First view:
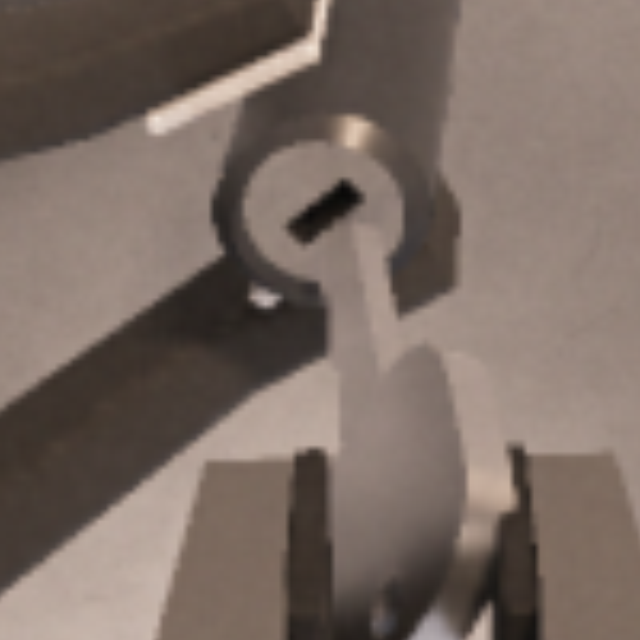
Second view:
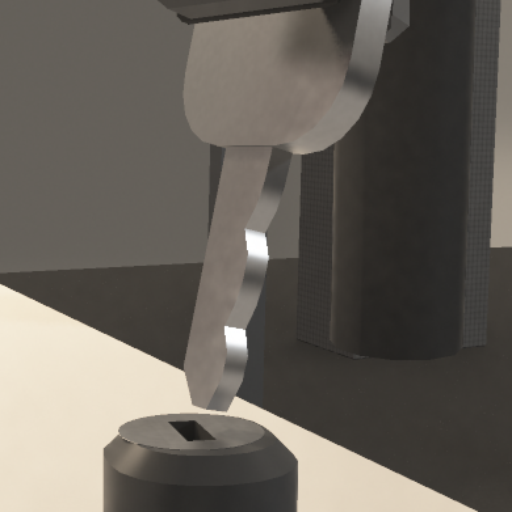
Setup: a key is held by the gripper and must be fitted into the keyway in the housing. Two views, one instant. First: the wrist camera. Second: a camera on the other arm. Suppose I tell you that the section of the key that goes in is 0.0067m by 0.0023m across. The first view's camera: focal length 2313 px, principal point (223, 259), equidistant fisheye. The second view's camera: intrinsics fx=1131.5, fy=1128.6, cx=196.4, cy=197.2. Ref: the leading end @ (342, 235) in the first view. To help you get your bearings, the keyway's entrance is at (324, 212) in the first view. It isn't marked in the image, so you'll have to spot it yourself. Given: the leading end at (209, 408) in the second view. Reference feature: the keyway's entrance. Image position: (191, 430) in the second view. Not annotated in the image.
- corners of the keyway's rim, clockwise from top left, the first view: (281, 226), (344, 177), (367, 198), (303, 247)
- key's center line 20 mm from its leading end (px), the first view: (371, 398)
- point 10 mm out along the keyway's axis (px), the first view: (309, 278)
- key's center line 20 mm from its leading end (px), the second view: (252, 186)
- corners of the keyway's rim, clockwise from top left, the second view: (167, 422), (195, 420), (216, 440), (187, 441)
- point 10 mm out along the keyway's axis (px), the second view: (192, 317)
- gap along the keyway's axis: 1.8 mm
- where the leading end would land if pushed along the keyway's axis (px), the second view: (209, 428)
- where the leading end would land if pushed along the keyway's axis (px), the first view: (344, 224)
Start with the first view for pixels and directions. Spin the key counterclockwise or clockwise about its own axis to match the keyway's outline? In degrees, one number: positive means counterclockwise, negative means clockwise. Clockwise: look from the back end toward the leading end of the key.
-21
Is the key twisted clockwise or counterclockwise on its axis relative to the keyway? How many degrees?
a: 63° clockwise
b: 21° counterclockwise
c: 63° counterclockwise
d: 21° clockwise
b
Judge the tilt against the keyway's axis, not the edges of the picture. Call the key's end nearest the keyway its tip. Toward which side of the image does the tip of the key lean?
Left
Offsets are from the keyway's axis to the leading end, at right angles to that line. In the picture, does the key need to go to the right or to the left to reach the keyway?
It needs to go to the left.
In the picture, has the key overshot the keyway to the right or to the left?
It has overshot to the right.
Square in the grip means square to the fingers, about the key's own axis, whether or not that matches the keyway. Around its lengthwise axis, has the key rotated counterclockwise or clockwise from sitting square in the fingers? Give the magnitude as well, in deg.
28° clockwise
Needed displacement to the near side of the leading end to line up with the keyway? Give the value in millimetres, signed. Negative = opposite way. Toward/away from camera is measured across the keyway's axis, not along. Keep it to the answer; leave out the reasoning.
0.6
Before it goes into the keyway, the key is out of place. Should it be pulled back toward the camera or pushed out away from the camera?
Pulled back
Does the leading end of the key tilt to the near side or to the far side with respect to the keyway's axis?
near side
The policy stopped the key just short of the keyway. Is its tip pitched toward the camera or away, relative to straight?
Its tip is pitched toward the camera.
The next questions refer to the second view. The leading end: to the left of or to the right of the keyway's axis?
right
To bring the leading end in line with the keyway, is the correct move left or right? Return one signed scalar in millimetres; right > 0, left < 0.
-1.6
